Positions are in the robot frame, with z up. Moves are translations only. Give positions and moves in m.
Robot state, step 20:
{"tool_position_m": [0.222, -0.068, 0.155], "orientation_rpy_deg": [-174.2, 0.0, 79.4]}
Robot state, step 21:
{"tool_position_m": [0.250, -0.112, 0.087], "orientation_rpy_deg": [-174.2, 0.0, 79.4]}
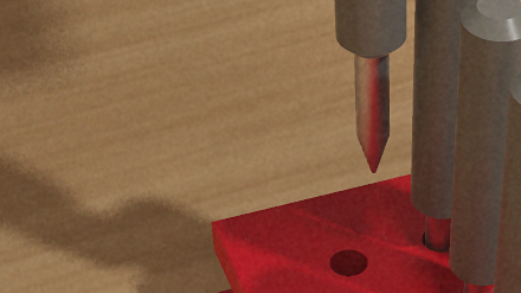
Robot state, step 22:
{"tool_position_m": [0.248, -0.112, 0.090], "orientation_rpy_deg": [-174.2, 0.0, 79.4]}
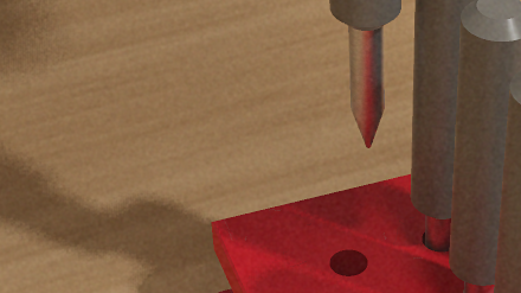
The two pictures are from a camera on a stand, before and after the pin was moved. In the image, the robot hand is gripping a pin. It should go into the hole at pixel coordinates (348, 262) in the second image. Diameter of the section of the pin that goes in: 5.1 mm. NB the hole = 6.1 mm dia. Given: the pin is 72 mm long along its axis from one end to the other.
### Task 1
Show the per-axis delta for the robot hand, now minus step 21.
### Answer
[-0.002, 0.000, 0.003]
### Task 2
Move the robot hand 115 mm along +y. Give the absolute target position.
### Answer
[0.248, 0.003, 0.090]
